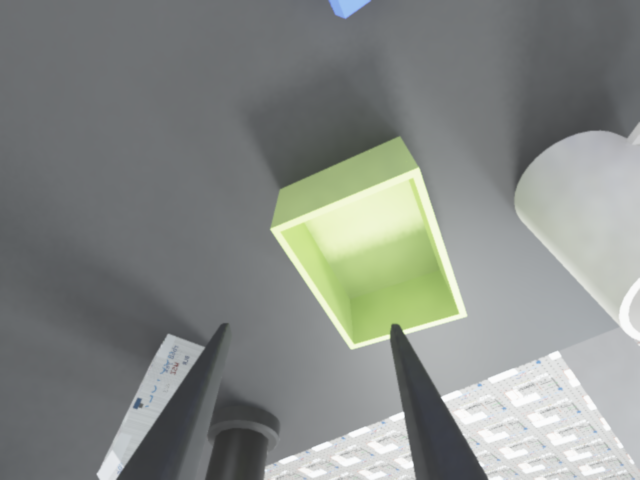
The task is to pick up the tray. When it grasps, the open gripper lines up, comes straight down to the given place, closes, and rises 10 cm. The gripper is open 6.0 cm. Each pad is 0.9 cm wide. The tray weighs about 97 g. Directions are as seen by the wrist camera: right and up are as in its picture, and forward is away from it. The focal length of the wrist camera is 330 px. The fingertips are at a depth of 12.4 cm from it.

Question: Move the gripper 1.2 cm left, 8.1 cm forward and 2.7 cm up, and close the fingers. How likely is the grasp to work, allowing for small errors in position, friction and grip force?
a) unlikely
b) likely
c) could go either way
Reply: c

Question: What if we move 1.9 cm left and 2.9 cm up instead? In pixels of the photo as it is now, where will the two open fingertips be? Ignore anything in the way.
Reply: (180, 251) and (339, 252)

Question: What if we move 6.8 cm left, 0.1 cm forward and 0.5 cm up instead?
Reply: (54, 314) and (211, 314)

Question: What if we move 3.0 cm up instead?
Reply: (230, 249) and (390, 249)

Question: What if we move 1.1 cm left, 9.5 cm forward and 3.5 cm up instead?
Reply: (252, 238) and (342, 238)

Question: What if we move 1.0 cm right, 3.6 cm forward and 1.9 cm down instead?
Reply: (270, 347) and (394, 347)

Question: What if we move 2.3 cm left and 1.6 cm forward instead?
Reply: (187, 319) and (328, 319)
